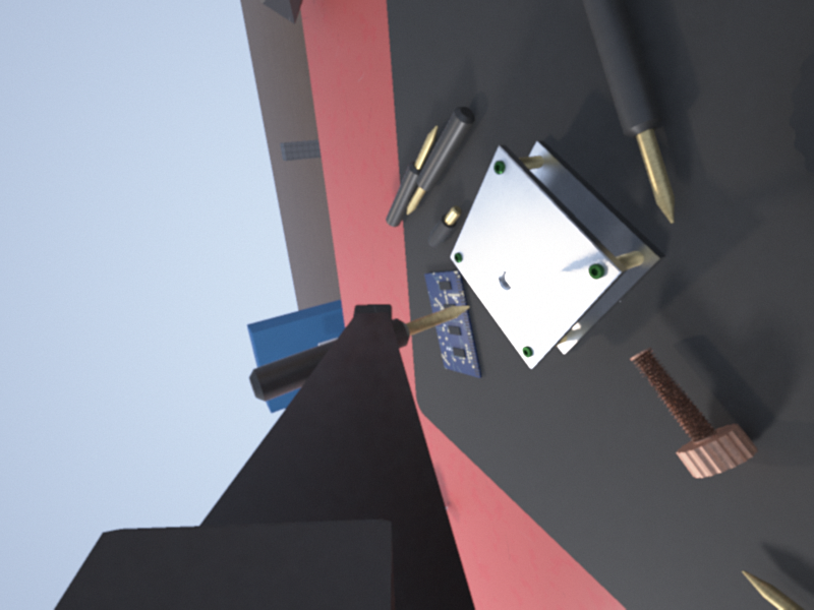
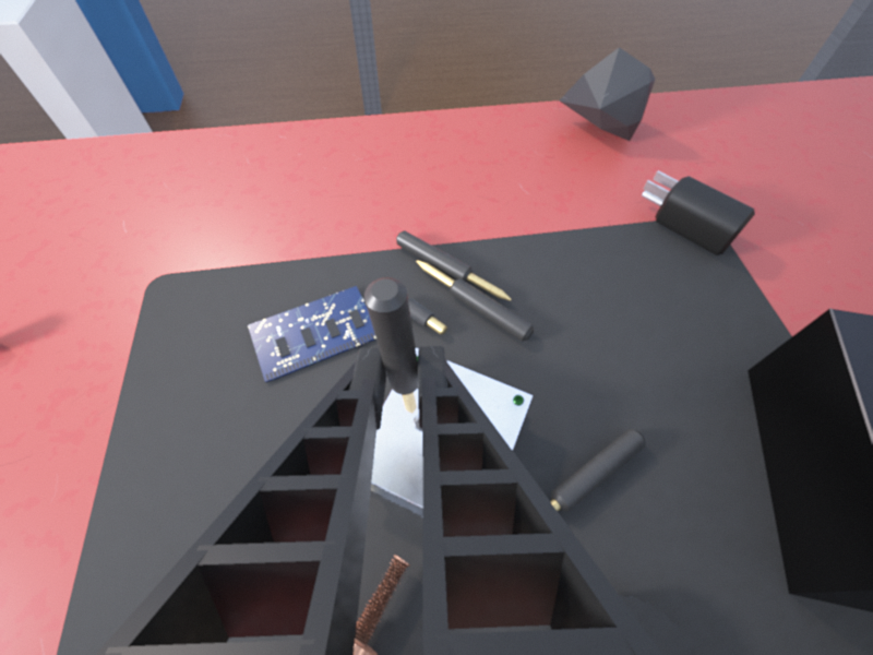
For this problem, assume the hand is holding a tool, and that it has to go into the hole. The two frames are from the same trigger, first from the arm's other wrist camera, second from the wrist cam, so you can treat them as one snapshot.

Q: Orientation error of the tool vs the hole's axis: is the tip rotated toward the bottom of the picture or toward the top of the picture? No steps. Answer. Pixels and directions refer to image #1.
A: up
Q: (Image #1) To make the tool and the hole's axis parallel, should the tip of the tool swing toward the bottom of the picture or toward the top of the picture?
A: down
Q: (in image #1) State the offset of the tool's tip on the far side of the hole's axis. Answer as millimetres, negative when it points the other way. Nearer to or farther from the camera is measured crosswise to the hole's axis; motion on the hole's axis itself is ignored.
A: -1.4
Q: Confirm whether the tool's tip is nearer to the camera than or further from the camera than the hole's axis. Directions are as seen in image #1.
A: nearer
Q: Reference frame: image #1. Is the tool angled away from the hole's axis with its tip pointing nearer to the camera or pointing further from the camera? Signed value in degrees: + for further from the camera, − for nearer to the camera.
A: -1
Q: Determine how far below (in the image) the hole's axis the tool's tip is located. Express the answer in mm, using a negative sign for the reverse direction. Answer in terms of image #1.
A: 5.5
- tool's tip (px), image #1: (468, 306)
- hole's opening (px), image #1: (505, 280)
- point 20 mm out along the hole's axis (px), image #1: (466, 292)
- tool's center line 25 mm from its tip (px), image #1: (413, 327)
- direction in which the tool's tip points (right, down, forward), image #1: [0.85, -0.29, 0.43]
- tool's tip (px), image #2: (412, 413)
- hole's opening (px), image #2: (422, 422)
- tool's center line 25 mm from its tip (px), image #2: (406, 387)
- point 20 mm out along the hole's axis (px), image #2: (421, 404)
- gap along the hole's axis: 21.7 mm
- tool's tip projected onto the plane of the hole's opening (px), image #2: (414, 431)
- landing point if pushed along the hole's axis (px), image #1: (511, 292)
